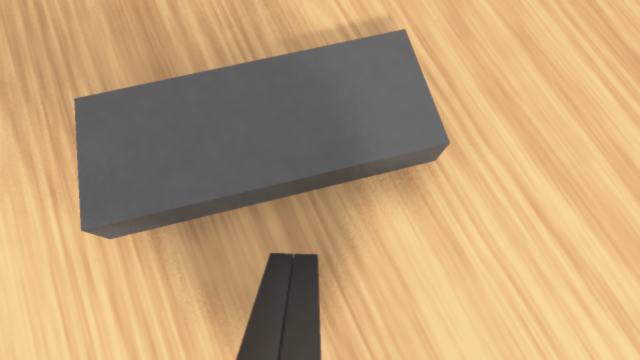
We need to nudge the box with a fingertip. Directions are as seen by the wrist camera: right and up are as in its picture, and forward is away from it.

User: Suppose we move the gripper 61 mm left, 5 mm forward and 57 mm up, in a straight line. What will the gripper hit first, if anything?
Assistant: The box
